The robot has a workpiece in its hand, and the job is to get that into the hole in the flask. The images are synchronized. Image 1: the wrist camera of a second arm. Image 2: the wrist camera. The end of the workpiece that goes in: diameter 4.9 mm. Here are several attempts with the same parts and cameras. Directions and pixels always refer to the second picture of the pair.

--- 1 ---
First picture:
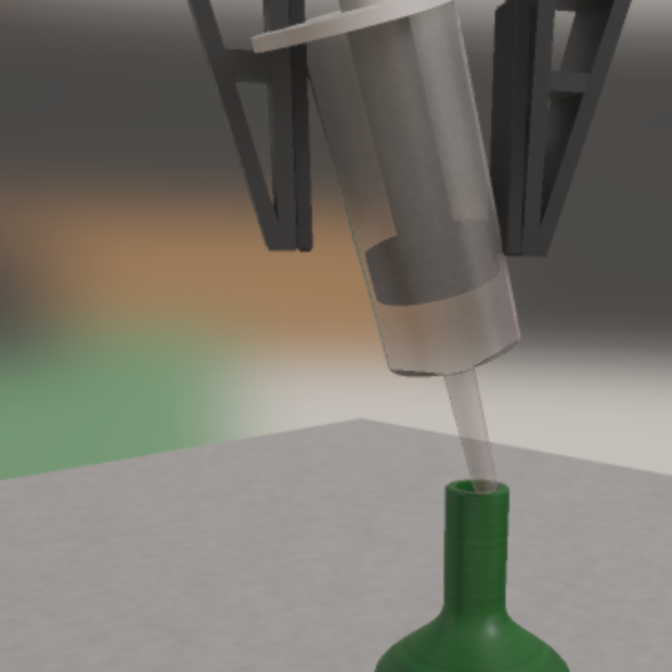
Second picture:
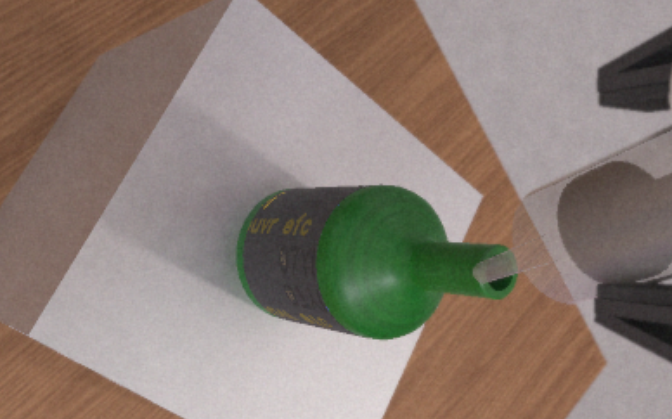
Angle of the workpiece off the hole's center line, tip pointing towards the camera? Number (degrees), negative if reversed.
-10

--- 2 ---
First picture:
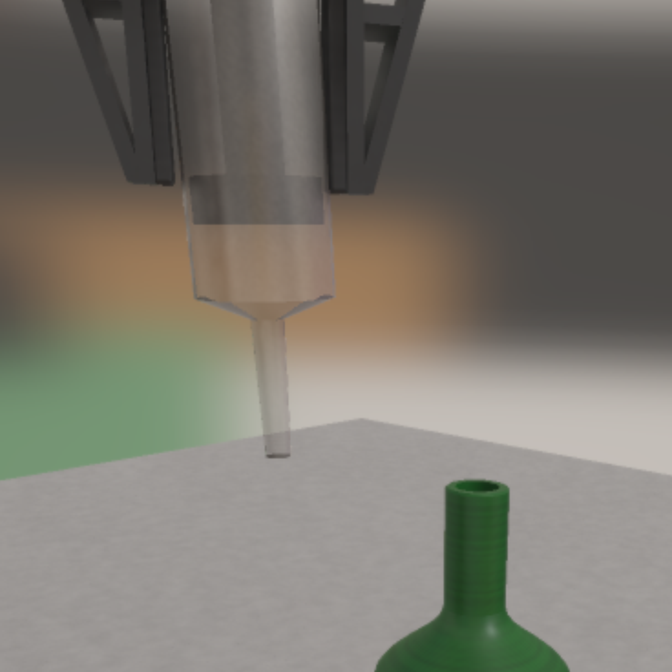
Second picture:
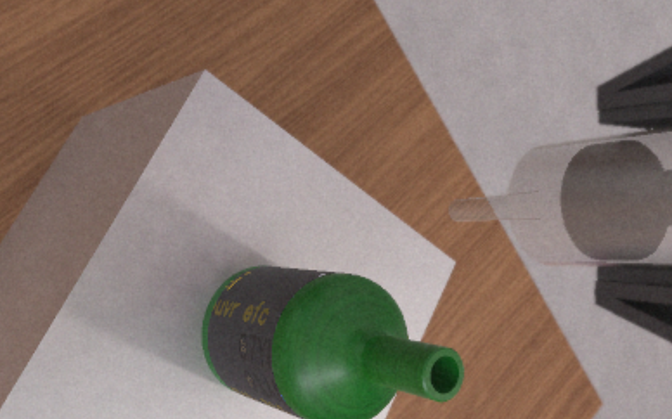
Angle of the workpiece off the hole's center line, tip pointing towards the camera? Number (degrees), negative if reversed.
0

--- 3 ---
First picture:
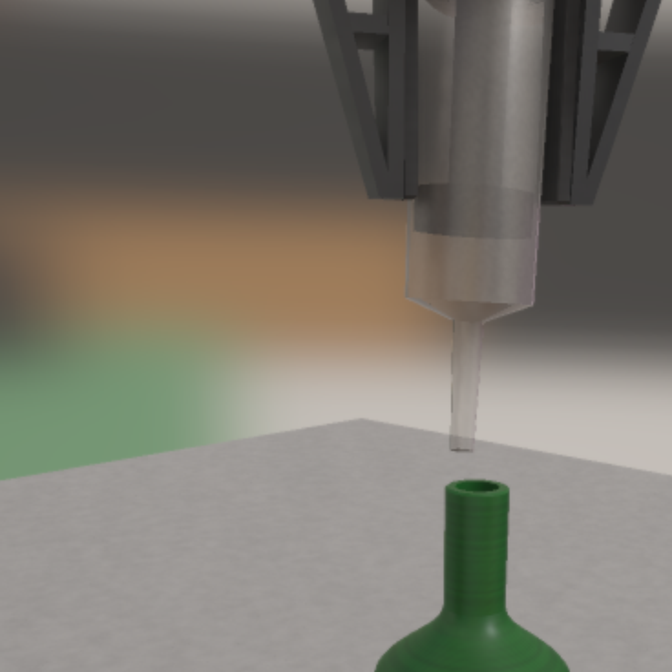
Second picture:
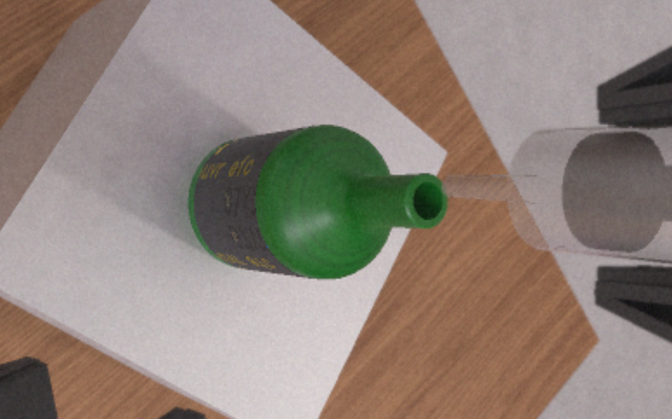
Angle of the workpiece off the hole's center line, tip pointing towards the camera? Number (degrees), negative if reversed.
3

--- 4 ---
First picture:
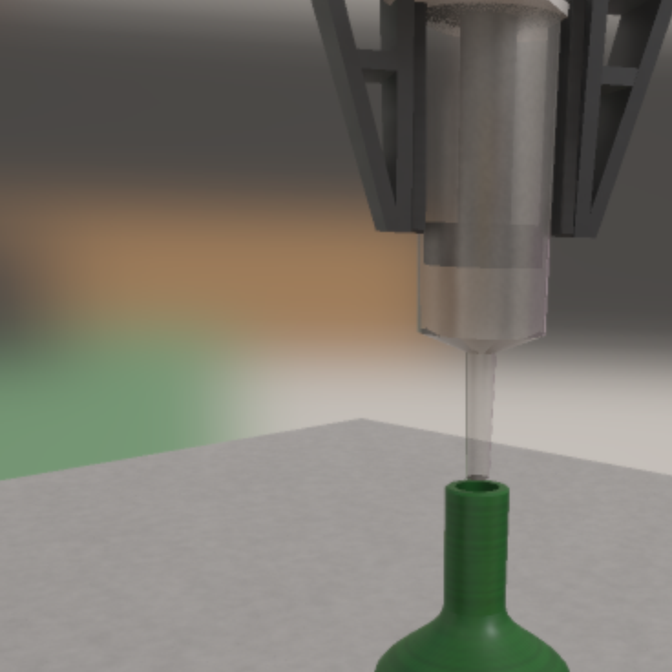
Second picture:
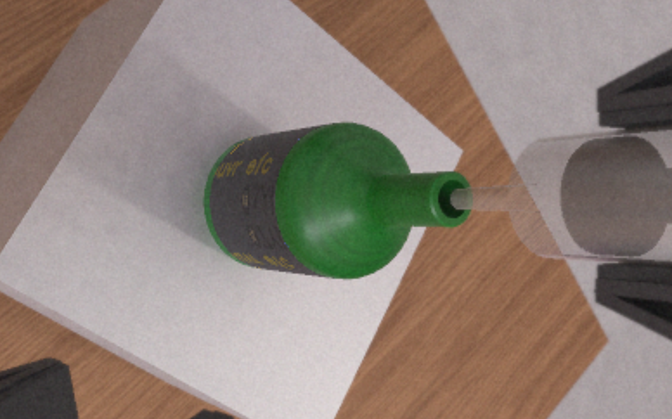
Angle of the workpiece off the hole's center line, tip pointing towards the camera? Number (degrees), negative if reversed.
0

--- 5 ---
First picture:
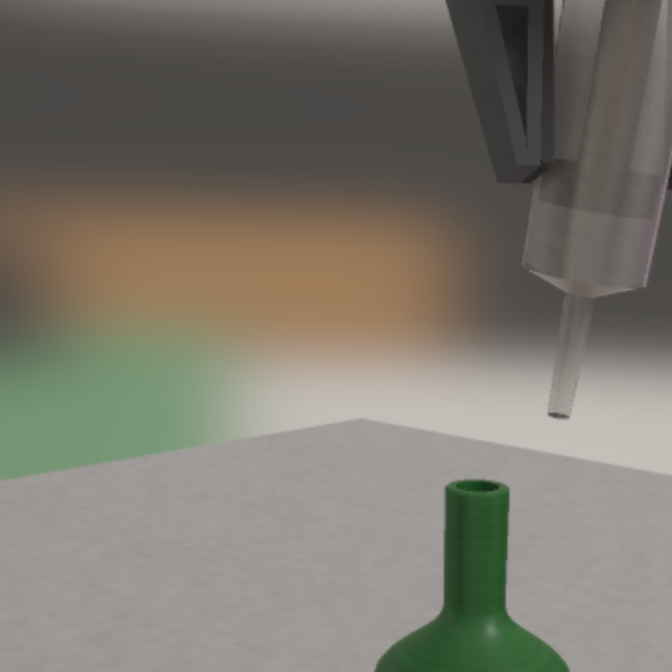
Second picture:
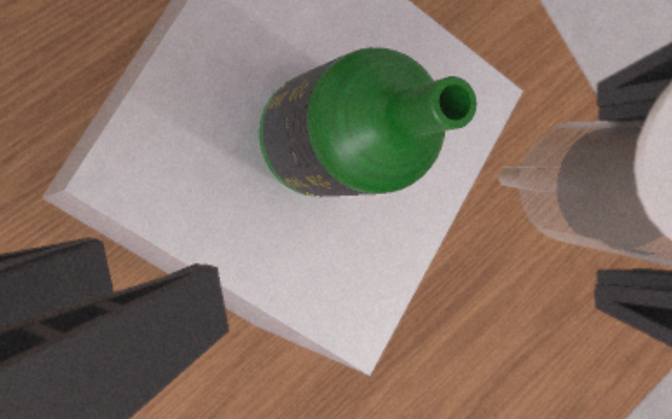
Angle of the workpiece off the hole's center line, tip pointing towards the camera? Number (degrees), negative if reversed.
-7

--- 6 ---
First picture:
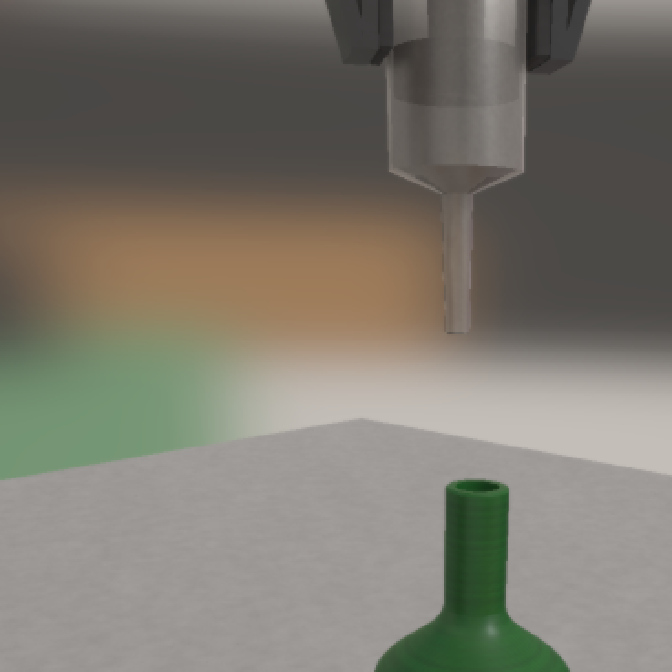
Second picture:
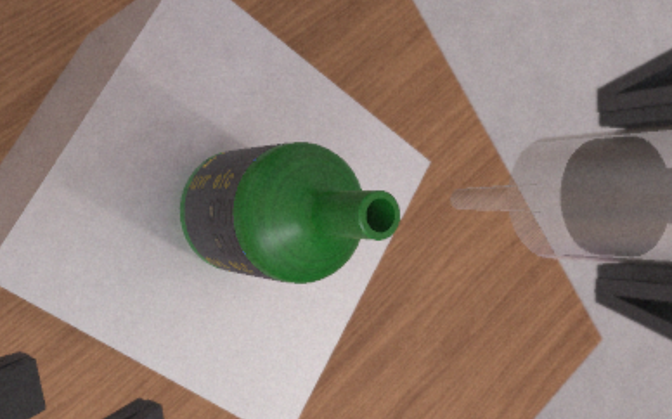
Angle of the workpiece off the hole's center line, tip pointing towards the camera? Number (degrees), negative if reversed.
3
